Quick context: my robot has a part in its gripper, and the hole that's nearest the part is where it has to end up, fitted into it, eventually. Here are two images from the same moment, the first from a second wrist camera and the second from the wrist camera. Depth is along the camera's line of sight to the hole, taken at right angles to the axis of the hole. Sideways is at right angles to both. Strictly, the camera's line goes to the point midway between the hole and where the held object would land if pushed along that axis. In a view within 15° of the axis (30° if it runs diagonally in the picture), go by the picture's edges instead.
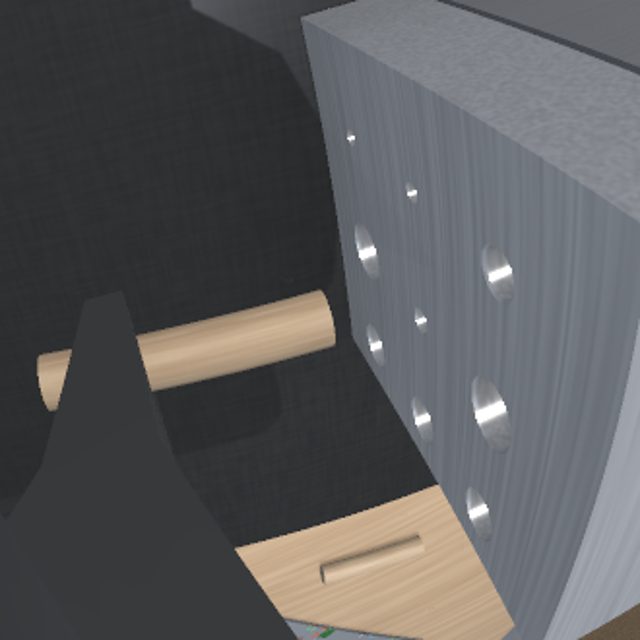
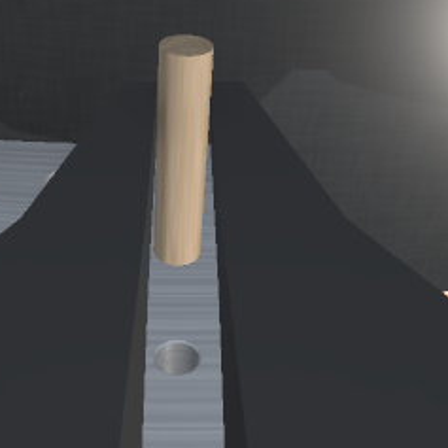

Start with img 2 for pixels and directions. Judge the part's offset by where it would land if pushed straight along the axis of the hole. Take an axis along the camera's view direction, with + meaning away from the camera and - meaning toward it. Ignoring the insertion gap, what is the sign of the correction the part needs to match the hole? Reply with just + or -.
-
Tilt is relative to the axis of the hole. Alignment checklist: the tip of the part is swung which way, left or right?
left
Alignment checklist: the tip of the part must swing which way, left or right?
right
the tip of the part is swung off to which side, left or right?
left
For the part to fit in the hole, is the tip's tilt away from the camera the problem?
No
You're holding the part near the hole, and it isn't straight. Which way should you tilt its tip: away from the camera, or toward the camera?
away
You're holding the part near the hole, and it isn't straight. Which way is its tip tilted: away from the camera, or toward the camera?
toward
